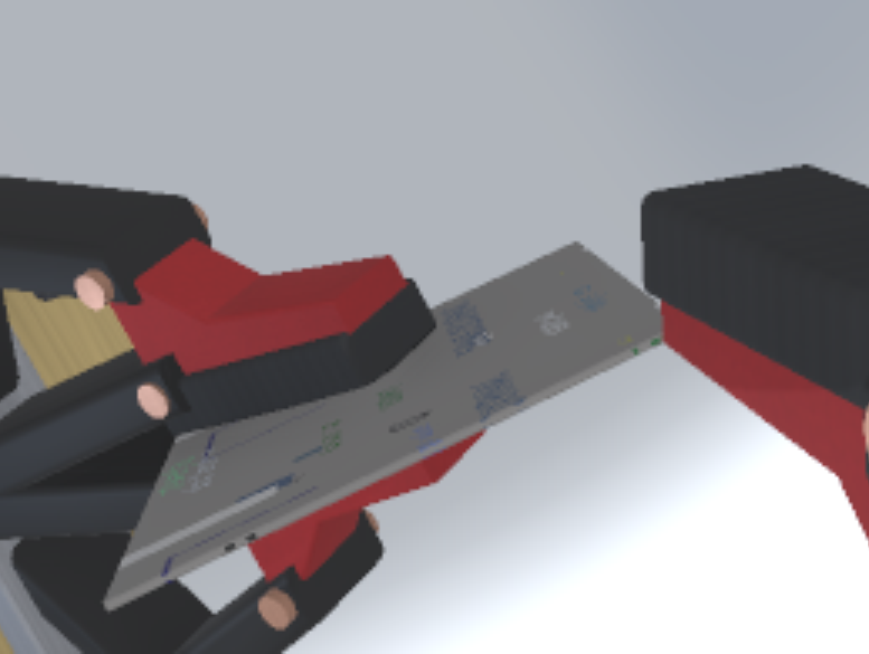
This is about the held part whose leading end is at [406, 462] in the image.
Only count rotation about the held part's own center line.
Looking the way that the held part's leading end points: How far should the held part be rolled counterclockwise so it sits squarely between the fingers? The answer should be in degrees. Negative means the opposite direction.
-5
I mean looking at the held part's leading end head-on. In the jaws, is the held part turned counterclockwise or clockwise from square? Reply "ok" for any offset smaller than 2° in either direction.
clockwise
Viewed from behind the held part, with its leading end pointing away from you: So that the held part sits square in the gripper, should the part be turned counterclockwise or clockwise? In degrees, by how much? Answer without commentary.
5° clockwise
